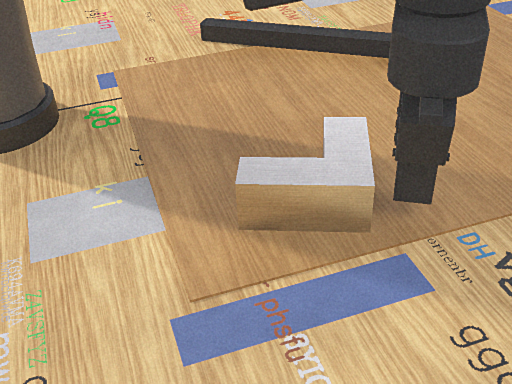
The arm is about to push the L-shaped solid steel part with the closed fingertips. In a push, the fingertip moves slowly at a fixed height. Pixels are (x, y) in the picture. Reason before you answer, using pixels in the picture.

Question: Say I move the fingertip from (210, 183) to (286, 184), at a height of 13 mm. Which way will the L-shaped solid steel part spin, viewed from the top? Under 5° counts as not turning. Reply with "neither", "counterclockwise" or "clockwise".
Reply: Center of mass: (320, 180)
Looking along the push, its line passes 1 mm left of the center of mass.
That leaves almost no lever to turn it.
Answer: neither
